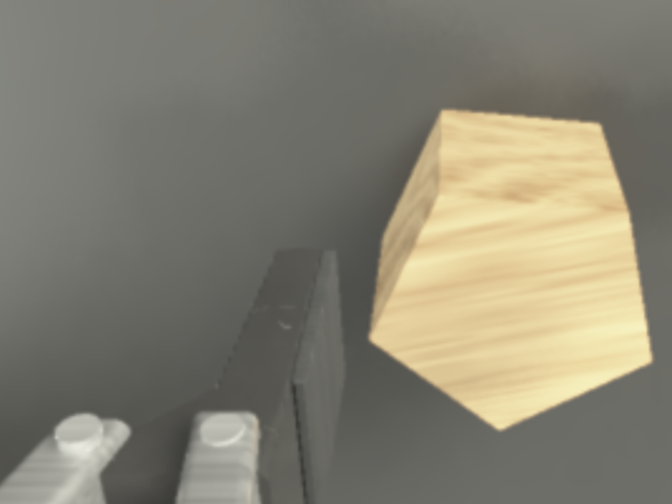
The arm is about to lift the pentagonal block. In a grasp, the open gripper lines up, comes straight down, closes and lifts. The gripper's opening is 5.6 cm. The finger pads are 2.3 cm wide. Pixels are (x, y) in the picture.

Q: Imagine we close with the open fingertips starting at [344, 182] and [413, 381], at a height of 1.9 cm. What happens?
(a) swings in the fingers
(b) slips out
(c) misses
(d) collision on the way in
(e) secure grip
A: b
